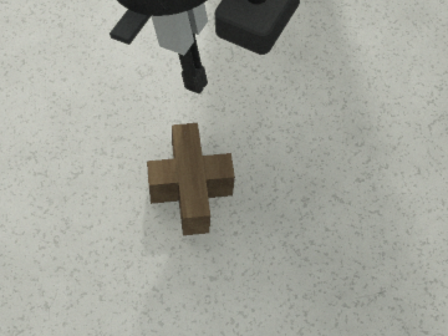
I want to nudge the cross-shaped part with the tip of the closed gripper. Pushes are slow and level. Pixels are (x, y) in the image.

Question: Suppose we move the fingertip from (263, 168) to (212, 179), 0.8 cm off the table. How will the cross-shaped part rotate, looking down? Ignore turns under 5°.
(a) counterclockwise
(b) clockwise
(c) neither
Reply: c
